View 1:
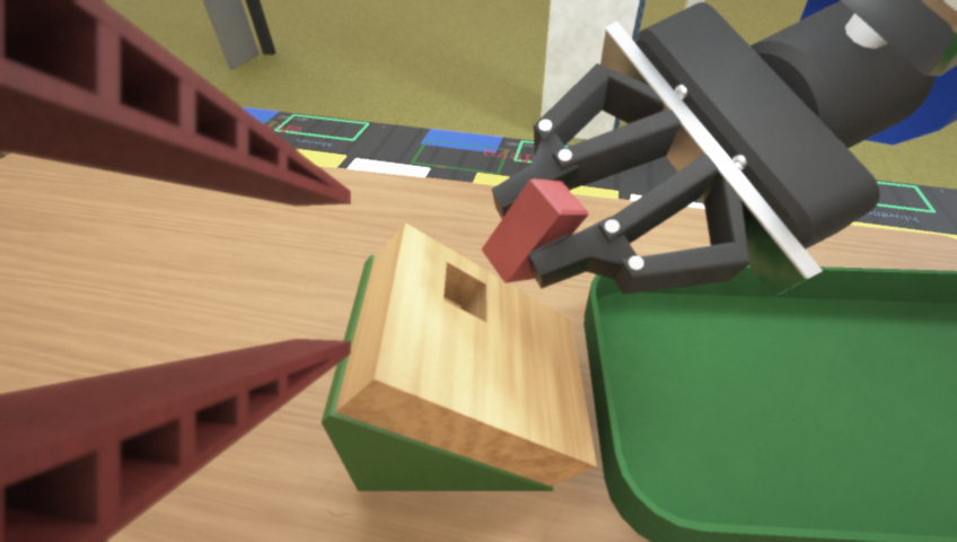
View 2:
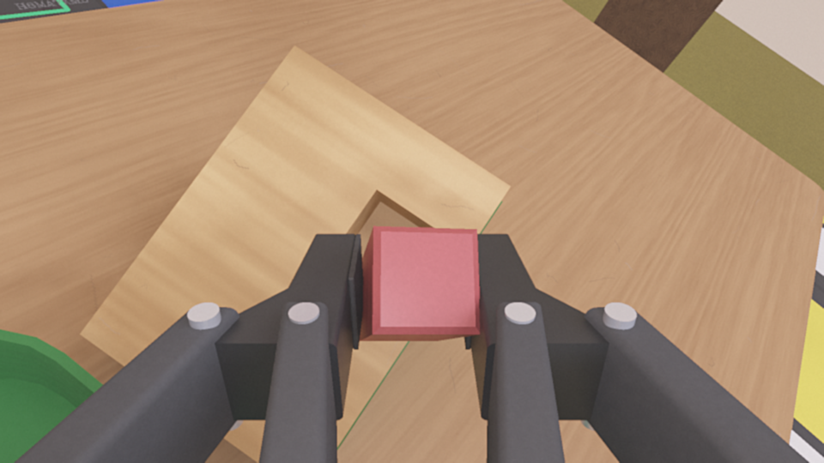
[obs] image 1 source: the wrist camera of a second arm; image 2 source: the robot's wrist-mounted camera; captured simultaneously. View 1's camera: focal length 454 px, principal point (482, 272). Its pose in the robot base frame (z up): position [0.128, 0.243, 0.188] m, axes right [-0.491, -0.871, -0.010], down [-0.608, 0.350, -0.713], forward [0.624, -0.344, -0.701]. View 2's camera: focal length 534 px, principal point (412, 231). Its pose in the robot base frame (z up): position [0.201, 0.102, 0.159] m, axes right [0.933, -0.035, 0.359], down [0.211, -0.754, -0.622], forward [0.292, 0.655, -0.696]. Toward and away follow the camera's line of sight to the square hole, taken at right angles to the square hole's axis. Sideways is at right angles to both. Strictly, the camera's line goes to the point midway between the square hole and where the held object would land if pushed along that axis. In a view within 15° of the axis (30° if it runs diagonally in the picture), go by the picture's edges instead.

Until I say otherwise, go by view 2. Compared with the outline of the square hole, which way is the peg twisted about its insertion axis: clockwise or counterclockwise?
It's twisted counterclockwise.
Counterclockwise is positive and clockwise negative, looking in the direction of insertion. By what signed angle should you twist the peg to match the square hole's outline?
-34°
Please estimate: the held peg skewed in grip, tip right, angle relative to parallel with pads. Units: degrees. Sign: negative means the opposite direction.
-9
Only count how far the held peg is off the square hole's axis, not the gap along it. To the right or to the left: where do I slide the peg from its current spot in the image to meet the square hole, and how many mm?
To the left, 3.3 mm
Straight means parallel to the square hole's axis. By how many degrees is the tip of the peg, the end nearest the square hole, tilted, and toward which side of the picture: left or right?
9° to the left
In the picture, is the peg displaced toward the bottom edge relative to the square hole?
Yes
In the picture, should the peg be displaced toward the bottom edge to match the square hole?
No
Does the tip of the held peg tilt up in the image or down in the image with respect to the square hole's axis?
down
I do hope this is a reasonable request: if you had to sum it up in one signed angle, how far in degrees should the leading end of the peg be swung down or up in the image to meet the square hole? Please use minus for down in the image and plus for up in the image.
+6°
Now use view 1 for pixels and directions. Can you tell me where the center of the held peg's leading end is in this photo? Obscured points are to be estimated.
(507, 266)
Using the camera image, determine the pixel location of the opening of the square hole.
(466, 291)
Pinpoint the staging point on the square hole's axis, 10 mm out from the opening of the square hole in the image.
(482, 277)
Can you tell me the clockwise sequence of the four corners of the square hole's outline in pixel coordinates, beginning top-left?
(446, 261), (486, 284), (486, 322), (443, 300)
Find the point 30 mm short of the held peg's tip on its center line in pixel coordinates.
(549, 210)
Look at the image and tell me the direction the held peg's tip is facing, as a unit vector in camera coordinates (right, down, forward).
[-0.49, 0.67, 0.56]
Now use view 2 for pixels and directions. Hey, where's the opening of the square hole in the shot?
(386, 243)
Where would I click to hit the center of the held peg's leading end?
(398, 301)
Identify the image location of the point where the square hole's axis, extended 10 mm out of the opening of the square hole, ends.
(385, 238)
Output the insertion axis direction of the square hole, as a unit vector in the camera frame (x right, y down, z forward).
[0.00, 0.13, 0.99]
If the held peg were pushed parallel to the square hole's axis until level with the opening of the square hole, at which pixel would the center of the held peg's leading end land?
(399, 301)
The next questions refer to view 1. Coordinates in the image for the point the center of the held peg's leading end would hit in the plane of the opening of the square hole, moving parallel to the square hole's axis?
(487, 283)
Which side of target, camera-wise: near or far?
Far.
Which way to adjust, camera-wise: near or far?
Near.
